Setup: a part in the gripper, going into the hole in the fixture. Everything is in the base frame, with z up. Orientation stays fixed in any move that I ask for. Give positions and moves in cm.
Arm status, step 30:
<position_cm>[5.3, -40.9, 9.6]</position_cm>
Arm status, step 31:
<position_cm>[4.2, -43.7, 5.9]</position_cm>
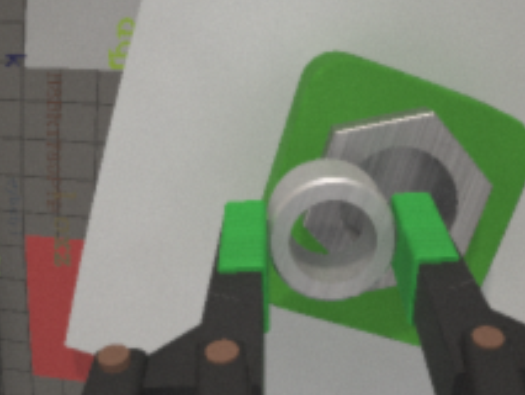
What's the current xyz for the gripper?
[4.2, -43.7, 5.9]
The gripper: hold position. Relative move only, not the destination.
[0.0, 0.0, 0.0]
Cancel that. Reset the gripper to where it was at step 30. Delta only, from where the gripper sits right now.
[1.1, 2.8, 3.7]
